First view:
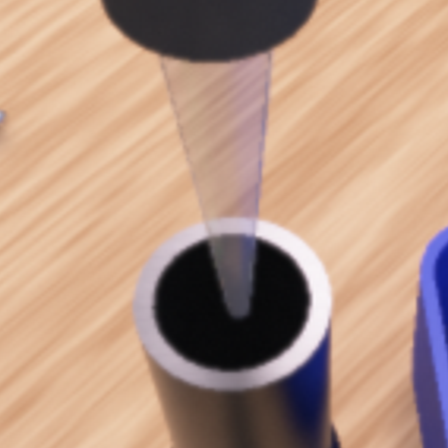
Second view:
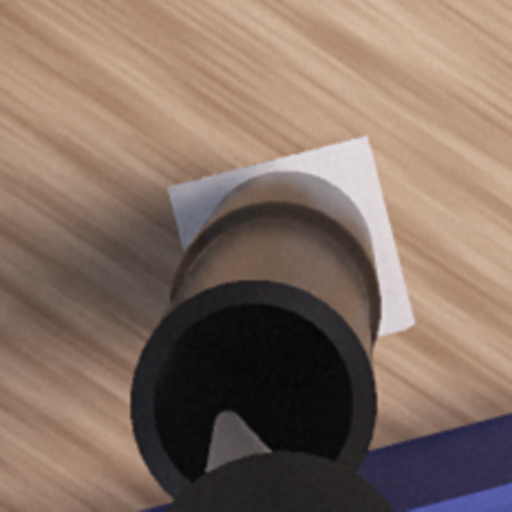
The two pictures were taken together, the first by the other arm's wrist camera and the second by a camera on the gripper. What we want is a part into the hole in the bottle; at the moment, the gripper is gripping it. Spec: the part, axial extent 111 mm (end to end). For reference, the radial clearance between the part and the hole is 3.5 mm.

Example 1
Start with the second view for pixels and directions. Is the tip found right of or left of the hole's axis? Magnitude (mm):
2.2 mm left
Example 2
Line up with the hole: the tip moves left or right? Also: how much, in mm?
2.2 mm right
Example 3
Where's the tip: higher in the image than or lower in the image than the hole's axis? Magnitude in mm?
1.2 mm lower
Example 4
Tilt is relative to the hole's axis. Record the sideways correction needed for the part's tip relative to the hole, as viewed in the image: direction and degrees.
Right, 7.9°
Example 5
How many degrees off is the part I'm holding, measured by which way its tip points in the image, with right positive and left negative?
-7.9°
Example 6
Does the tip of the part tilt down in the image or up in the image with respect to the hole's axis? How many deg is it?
0.4° down
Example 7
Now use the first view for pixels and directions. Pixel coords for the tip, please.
(238,309)
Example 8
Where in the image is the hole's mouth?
(232,300)
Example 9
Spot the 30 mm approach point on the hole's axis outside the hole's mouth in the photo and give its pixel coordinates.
(209,148)
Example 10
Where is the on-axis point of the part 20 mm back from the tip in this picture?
(228,191)
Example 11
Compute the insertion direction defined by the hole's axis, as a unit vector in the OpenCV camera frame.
[-0.08, 0.44, 0.90]
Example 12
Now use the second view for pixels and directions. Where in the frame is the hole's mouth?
(253,403)
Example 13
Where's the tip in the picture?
(227,423)
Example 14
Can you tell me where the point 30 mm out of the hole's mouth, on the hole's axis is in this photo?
(231,500)
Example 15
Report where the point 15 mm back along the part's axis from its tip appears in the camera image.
(240,467)
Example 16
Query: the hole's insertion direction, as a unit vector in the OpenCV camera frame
[-0.01, 0.03, 1.00]
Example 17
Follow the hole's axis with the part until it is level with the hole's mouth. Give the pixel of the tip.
(229,417)
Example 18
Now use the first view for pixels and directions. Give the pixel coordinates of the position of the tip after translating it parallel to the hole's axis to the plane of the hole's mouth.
(240,318)
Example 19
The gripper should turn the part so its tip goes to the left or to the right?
So the tip goes to the right.
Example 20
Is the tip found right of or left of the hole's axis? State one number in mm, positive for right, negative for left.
0.5
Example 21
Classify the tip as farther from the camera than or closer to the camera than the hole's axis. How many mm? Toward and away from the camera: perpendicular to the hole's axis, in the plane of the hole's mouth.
2.5 mm closer
